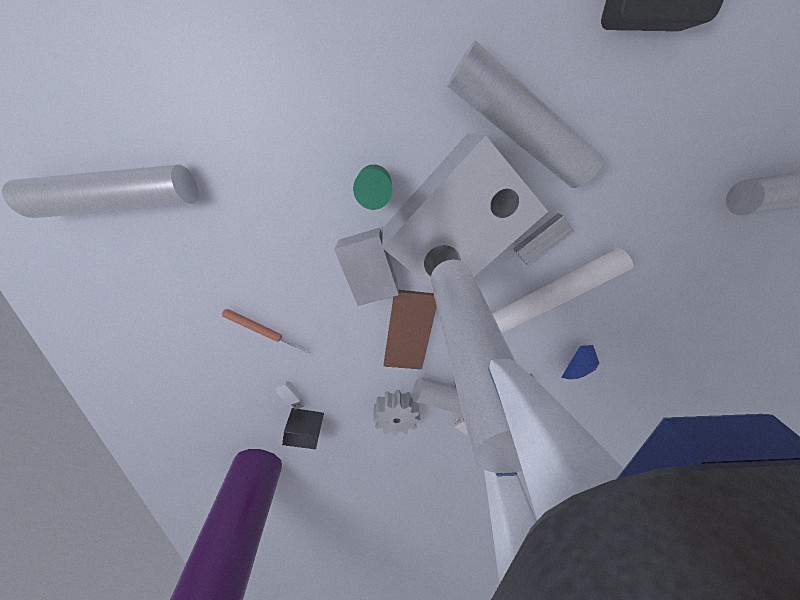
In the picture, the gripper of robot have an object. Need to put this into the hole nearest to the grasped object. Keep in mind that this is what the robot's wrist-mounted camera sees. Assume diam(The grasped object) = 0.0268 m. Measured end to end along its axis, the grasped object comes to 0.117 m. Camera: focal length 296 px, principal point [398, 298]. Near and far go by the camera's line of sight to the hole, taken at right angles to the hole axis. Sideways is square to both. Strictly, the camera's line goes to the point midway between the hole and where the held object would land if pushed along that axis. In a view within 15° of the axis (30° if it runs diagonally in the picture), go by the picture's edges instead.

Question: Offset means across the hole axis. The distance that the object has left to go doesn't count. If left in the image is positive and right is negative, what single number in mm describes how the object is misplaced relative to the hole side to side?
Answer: -2 mm

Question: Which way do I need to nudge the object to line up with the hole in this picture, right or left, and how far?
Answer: Left, 2 mm

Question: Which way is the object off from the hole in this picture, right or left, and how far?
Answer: Right, 2 mm

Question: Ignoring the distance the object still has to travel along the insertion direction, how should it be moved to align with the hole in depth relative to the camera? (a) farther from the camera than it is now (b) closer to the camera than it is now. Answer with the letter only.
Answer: b

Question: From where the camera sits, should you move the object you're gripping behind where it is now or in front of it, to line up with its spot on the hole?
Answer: In front

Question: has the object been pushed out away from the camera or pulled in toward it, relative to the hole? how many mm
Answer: pushed out away from the camera, 2 mm

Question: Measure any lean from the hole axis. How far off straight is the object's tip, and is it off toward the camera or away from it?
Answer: 3°, toward the camera

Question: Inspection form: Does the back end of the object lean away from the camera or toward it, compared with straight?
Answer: The back end leans 3° away from the camera.

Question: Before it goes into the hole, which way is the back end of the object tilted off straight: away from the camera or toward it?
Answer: The back end is tilted 3° away from the camera.
